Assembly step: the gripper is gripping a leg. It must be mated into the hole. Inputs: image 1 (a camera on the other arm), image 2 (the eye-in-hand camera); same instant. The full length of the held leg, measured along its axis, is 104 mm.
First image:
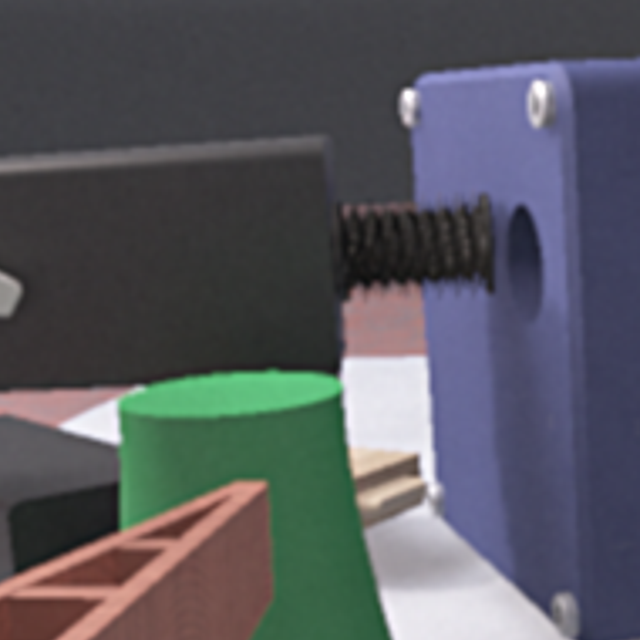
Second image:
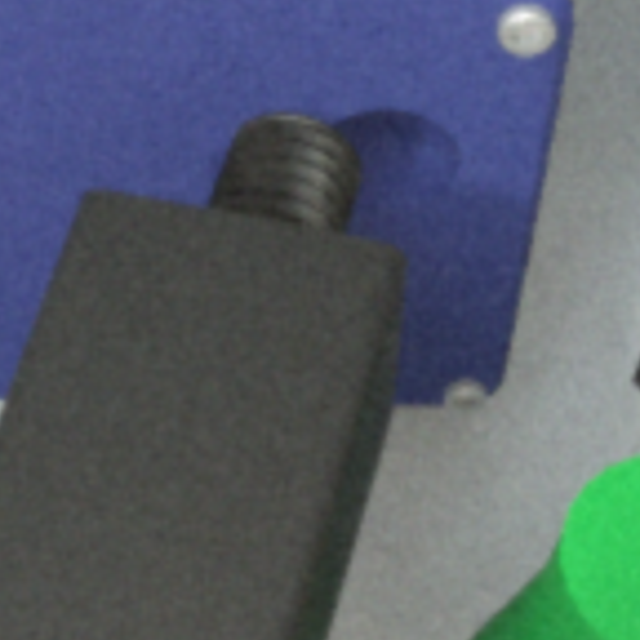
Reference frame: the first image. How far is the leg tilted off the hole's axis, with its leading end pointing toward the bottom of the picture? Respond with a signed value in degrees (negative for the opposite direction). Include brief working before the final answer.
Leading end at x=491, y=243
50 mm back along its center line: x=147, y=262
If it were straight, that would be at x=144, y=268
The difference has a component of 6.9 px toward the top of the picture
At about 7.11 px/mm, that's 6.9 / 7.11 = 1.0 mm
Its back end leans asin(1.0 / 50) = 1° that way, so its leading end points toward the bottom of the picture
Final answer: 1
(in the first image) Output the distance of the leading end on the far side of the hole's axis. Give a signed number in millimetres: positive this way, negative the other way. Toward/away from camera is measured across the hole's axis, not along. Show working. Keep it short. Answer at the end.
The first image: leading end at x=491, y=243, hole at x=524, y=264
The second image: leading end at x=297, y=156, hole at x=386, y=160
Let g be the gap along the axis, d the offset away from the first image's camera, and s the offset downward in the first image
s ≈ -3.4 mm
In the first image it looks 4.7 mm out along the axis: 0.95 g + 0.3 d = 4.7
In the second image it looks -10.0 mm across the axis (right is positive): -1.0 d + 0.04 s = -10.0
Solving: g = 1.8 mm, d = 9.9 mm
Final answer: 9.9
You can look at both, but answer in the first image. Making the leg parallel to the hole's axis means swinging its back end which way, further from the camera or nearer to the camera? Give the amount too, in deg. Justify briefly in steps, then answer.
If it were straight, the leg would be seen about 74° from end-on
It's seen about 86° from end-on
Its back end leans 86 - 74 = 12° further from the camera, so its leading end points nearer to the camera
Final answer: Nearer, 12 deg
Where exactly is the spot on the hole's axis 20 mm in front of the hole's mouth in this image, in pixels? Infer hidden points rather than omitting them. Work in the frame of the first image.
x=388, y=274
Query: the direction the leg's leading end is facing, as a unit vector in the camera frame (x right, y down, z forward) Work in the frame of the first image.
[0.99, -0.07, 0.12]
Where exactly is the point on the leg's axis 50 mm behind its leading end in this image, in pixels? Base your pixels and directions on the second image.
x=173, y=534
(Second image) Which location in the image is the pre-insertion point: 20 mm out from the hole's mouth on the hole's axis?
x=389, y=298
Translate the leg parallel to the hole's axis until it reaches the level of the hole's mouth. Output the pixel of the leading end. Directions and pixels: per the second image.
x=298, y=145
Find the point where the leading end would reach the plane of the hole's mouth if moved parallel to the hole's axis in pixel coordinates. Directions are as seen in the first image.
x=503, y=242
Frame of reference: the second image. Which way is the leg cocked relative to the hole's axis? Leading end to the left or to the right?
Right
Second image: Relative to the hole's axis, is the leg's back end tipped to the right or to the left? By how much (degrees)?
Left, 13 deg
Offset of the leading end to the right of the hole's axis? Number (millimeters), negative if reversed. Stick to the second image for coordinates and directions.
-10.1
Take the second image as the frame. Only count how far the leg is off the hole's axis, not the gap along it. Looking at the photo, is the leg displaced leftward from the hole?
Yes
